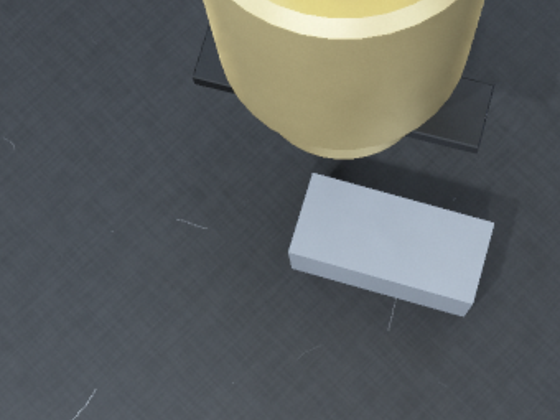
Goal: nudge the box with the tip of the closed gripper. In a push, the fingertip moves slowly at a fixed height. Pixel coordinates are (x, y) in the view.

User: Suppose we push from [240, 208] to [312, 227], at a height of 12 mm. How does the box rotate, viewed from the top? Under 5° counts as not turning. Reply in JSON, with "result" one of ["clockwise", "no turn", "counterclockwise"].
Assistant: {"result": "no turn"}

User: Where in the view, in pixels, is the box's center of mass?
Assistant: [389, 246]
